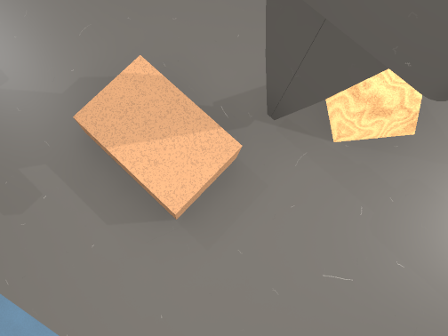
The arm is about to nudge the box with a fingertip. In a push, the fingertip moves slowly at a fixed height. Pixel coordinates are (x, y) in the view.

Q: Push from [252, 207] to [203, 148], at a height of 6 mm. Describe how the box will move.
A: It slides, and turns counterclockwise by about 10° (seen from above).
